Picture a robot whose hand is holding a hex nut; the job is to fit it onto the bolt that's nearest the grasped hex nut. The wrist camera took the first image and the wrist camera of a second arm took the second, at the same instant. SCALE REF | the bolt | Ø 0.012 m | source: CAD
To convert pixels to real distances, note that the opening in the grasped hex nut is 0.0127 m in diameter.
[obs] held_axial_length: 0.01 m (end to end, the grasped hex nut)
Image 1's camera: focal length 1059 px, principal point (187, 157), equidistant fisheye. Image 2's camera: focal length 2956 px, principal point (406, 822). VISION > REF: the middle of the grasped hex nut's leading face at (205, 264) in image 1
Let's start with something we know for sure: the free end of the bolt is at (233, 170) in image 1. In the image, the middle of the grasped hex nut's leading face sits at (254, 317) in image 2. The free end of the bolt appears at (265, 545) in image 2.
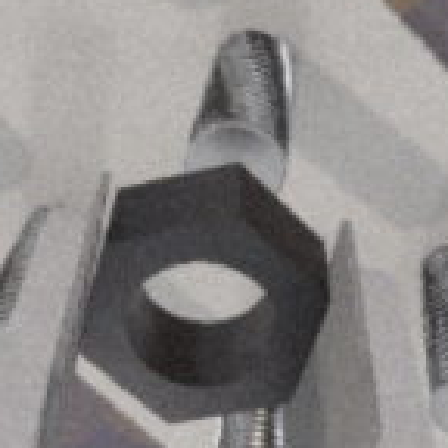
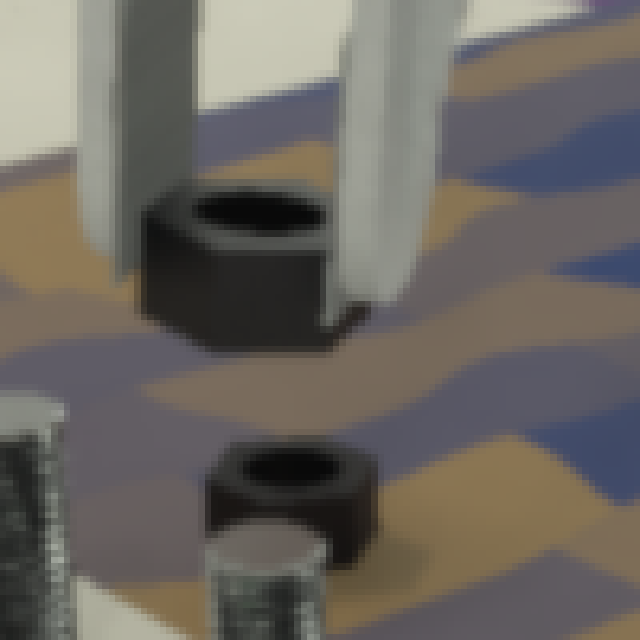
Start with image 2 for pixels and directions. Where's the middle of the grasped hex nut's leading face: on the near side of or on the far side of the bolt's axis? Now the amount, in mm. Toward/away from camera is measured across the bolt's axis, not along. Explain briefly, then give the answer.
Image 2: leading end at (254, 317), bolt at (265, 545)
Image 1: leading end at (205, 264), bolt at (233, 170)
Let g be the gap along the axis, d the offset away from image 2's camera, and s the offset to the right in image 2
s ≈ -0.2 mm
In image 2 it looks 21.4 mm out along the axis: 0.9 g + 0.43 d = 21.4
In image 1 it looks 8.9 mm out along the axis: 0.46 g - 0.85 d - 0.26 s = 8.9
Solving: g = 22.8 mm, d = 2.0 mm
Answer: far side, 2.0 mm

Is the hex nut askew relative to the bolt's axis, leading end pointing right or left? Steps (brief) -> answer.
Leading end at (254, 317)
10 mm back along its center line: (260, 214)
If it were straight, that would be at (251, 214)
The difference has a component of 9.2 px right
At about 10.82 px/mm, that's 9.2 / 10.82 = 0.9 mm
Its back end leans asin(0.9 / 10) = 5° that way, so its leading end points left
Answer: left

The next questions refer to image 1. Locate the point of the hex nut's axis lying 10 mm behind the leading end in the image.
(201, 326)

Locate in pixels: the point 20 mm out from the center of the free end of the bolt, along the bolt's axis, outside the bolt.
(213, 266)

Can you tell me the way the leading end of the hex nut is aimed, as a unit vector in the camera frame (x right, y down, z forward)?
[0.05, -0.43, 0.90]

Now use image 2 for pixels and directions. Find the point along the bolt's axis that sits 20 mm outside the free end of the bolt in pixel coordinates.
(258, 352)

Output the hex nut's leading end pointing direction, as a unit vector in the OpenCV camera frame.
[-0.08, 0.86, 0.50]

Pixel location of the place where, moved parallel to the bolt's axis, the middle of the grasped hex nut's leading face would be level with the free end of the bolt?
(262, 536)

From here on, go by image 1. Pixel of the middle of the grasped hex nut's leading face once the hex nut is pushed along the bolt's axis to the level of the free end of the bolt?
(230, 155)
